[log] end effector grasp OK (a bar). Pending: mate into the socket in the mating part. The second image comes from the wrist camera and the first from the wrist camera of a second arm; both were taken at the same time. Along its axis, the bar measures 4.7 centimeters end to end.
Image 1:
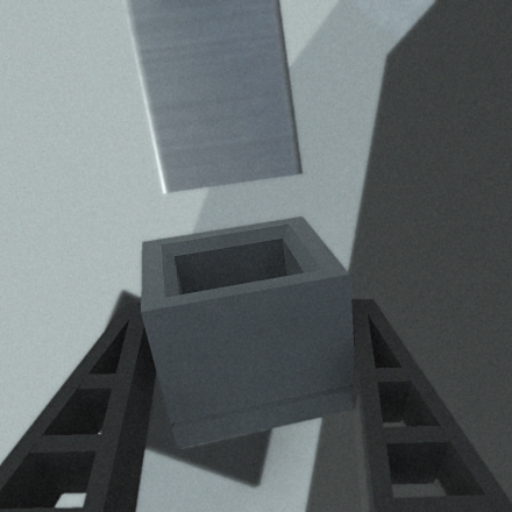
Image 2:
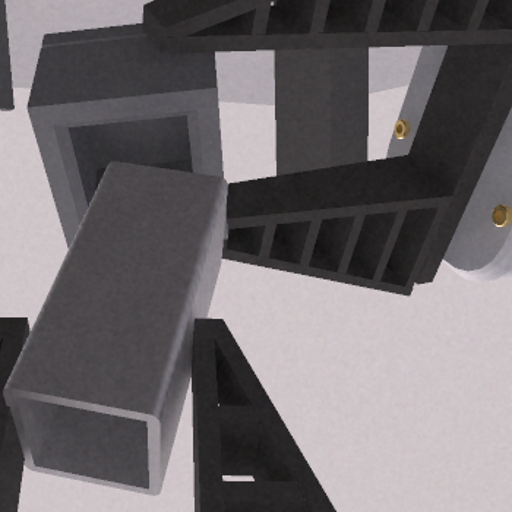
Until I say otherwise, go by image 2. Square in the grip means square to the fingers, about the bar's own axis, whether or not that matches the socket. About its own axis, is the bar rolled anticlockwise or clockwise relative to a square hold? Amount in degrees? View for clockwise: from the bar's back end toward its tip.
0 degrees
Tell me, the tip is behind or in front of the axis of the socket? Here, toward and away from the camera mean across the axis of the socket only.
In front
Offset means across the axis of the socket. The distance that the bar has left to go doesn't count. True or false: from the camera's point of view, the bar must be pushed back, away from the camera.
True
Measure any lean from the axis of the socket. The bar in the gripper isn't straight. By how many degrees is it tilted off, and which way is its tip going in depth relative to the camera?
2°, tip toward the camera
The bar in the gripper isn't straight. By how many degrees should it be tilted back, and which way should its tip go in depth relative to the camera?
2°, tip away from the camera
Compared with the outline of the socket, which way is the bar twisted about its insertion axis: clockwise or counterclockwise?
It's twisted clockwise.
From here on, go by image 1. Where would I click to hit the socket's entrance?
(234, 256)
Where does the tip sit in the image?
(235, 182)
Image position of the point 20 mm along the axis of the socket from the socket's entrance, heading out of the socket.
(215, 137)
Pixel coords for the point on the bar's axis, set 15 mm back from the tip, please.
(217, 77)
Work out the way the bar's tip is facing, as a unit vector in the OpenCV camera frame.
[0.13, 0.94, 0.32]
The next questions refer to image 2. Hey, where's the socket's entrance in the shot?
(135, 178)
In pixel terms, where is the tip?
(166, 218)
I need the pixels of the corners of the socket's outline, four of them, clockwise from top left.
(66, 133), (187, 121), (197, 218), (91, 228)
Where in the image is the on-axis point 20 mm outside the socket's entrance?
(132, 250)
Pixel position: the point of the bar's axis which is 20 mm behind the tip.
(137, 300)
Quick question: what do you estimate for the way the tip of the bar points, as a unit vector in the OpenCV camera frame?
[0.22, -0.77, 0.61]
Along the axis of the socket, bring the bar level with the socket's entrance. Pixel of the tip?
(167, 169)
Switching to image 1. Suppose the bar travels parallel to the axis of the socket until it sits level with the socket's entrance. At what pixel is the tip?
(247, 266)
